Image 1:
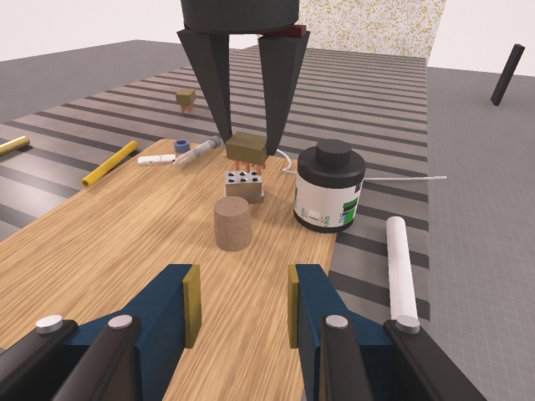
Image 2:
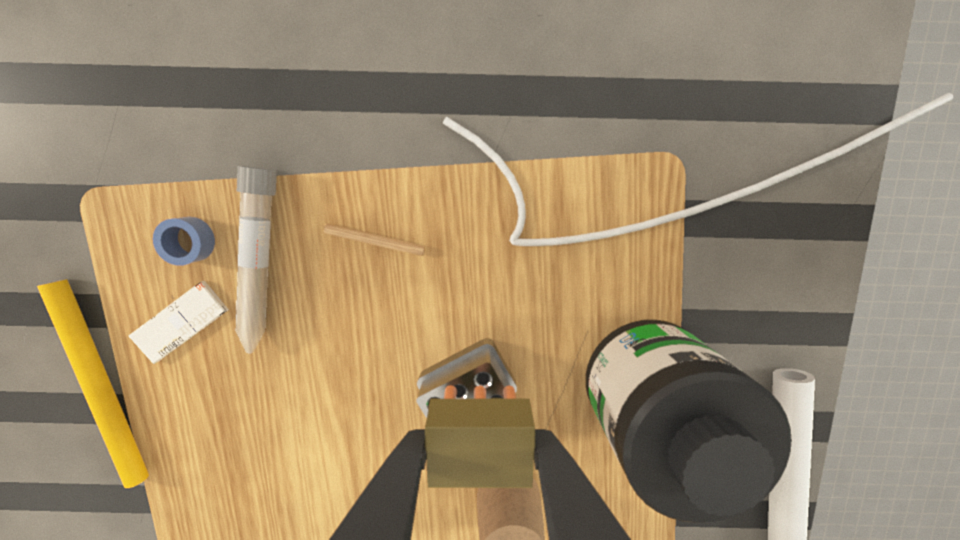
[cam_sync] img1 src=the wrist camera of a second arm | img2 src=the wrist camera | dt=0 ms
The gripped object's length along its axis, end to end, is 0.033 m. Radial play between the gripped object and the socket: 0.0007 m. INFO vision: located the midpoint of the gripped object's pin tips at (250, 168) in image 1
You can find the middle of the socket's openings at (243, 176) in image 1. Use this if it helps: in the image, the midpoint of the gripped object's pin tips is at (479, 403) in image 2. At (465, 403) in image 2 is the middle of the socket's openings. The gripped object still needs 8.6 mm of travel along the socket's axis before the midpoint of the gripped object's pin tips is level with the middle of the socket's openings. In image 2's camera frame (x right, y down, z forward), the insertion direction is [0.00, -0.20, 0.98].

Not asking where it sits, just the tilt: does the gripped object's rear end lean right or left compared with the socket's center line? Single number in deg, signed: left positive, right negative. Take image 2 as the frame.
0
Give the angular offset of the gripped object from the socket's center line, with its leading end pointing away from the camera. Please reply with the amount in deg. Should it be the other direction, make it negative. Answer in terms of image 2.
-6
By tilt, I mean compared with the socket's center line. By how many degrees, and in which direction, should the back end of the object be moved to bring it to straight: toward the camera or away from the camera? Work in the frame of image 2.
6°, toward the camera
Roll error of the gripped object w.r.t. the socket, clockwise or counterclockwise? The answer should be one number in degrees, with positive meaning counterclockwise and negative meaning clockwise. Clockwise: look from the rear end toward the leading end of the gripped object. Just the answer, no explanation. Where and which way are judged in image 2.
-29
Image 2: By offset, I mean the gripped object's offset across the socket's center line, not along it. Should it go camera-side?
No.
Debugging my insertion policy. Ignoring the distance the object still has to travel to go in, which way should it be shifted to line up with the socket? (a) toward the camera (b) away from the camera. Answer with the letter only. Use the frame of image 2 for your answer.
b
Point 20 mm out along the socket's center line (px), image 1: (242, 159)
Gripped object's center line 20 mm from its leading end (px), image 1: (249, 151)
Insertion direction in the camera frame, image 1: [-0.02, 0.82, 0.57]
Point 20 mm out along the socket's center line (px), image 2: (463, 428)
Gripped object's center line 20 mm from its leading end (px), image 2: (479, 434)
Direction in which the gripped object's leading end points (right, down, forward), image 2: [0.00, -0.29, 0.96]
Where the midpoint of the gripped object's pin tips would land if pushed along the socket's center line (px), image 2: (480, 393)
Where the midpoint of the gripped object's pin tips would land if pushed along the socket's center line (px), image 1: (250, 176)
